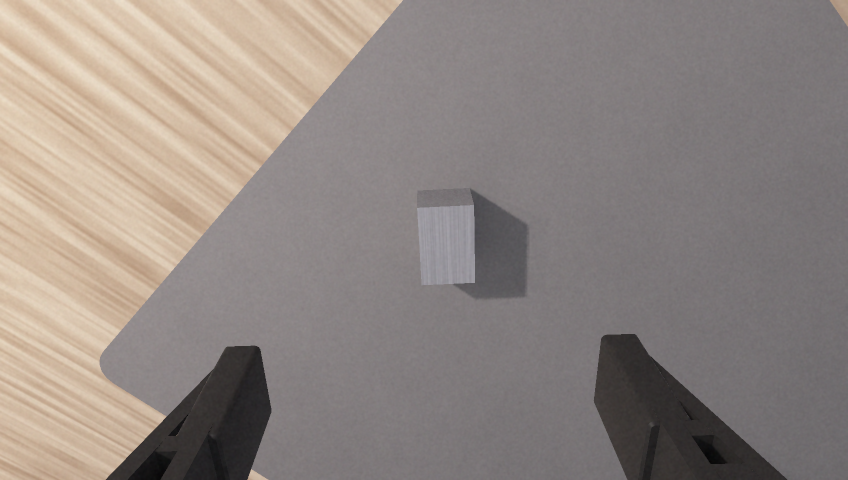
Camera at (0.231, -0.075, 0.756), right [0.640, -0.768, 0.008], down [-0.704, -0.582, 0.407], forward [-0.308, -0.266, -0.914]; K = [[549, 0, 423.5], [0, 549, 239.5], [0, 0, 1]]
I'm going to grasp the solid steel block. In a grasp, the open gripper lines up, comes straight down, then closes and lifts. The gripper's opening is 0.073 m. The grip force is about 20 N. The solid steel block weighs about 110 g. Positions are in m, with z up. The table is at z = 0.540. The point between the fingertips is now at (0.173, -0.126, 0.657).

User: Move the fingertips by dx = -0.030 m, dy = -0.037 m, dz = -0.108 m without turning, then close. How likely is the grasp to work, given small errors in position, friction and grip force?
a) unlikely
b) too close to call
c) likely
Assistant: a
